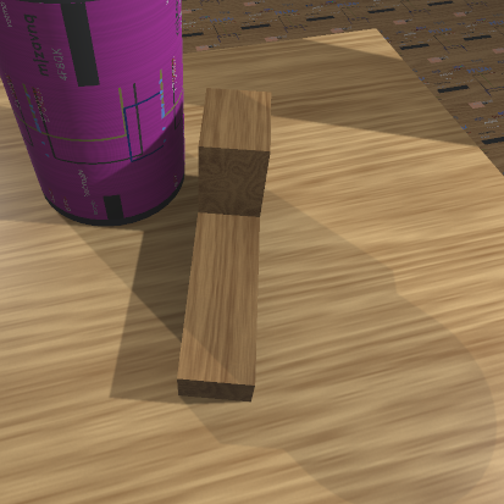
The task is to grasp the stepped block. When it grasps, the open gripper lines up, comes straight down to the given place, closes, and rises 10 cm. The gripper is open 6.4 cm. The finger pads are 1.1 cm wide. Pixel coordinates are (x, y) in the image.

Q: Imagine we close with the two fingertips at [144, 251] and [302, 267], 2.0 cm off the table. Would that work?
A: No
